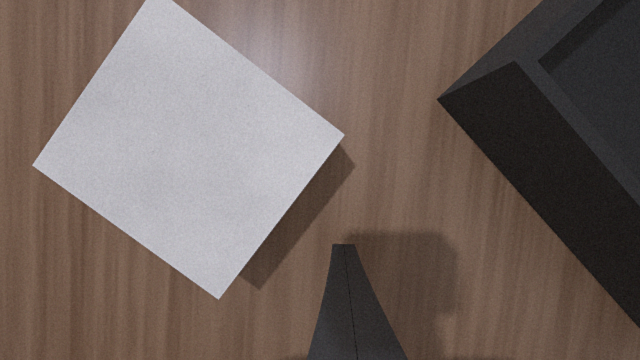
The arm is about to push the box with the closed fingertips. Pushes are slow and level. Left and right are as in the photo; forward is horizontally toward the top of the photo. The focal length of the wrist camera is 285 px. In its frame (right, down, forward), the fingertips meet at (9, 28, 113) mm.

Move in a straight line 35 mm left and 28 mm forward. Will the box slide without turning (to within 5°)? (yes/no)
yes

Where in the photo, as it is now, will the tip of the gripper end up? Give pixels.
(251, 180)

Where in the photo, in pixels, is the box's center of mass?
(208, 151)

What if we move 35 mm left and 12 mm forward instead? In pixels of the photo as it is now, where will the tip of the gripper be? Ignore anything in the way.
(252, 222)
